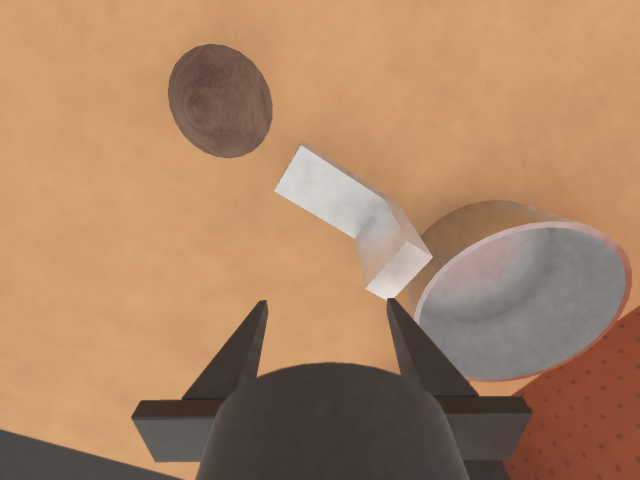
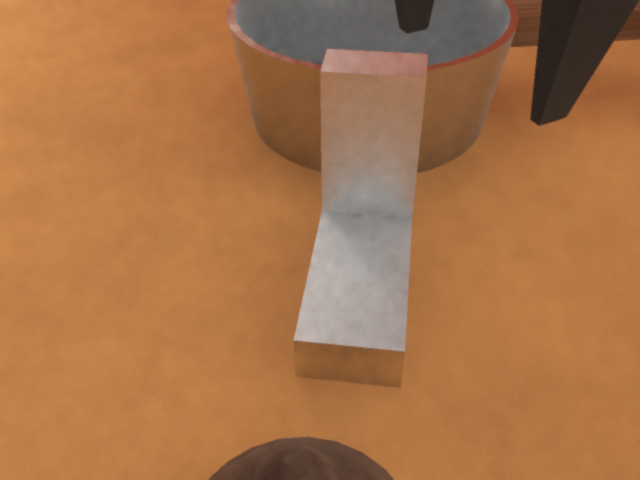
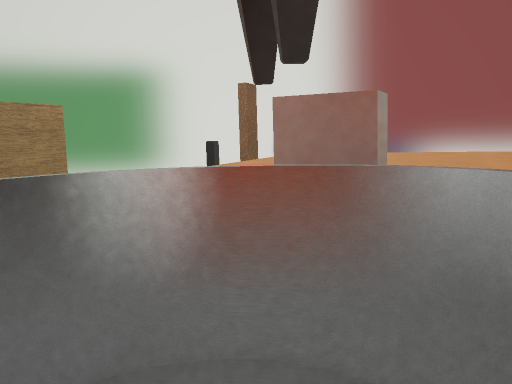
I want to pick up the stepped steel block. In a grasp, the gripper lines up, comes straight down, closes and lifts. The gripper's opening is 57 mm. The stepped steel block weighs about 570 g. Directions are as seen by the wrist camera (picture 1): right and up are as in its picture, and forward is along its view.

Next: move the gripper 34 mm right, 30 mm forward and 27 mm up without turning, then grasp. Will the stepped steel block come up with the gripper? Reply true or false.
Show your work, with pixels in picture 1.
Open fingertips: [335, 248] and [434, 246]
Their height above the table: 44 mm
Way in: clear.
The fingers overlap it by 28 mm from their tips.
Width at the pads: 29 mm
Once gripped, the pads press on it head-on.
Weight: about 570 g
Center of mass: [357, 215], 19 mm horizontally from the middle of where it's gripped
The pads can hold that.
Answer: true

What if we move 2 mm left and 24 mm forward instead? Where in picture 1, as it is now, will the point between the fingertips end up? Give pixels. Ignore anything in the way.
[322, 295]

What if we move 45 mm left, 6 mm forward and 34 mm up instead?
[236, 233]
